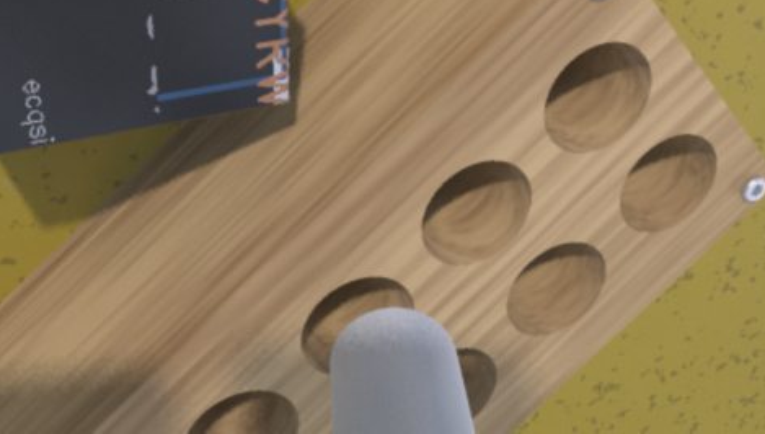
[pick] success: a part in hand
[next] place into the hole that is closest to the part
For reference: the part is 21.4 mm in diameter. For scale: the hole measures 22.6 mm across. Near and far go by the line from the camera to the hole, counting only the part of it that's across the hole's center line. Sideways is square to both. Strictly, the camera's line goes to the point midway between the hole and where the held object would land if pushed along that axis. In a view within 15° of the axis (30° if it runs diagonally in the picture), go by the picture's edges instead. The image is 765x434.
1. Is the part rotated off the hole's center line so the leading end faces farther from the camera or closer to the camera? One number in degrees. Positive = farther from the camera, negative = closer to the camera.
16
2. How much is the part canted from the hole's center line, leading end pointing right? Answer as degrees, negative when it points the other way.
15
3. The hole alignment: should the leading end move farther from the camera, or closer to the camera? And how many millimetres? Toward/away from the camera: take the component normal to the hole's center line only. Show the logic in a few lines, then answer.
Leading end at [393, 358], hole at [358, 327]
Gap along the axis ≈ 14.3 mm
Pushed straight in, it lands at [360, 305]
Its miss has a component of 17.3 px closer to the camera
Scale that way ≈ 3.9 px/mm
Offset = 17.3 / 3.9 = 4.4 mm
So: Farther, 4.4 mm
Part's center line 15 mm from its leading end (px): [400, 418]
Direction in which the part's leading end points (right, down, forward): [0.01, -0.31, 0.95]
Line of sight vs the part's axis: 36°
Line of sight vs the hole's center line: 47°
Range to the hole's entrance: 19.3 cm
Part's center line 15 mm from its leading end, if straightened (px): [432, 423]
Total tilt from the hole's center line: 21°
